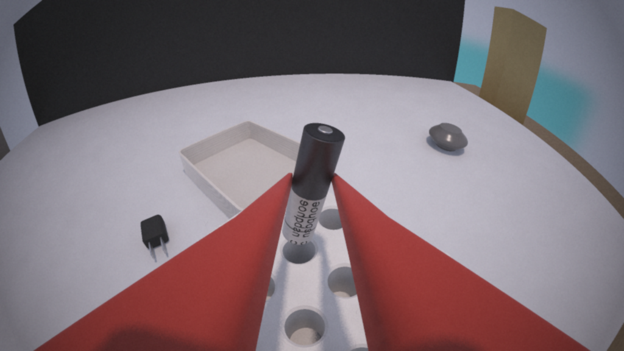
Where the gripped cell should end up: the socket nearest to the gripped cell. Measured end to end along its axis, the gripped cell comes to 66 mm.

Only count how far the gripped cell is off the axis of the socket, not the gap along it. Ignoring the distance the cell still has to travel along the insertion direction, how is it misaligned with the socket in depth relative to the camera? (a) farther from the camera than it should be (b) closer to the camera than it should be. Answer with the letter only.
b

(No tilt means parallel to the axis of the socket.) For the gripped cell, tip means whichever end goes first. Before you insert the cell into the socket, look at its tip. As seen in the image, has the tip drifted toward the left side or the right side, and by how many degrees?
The left side, 12 degrees
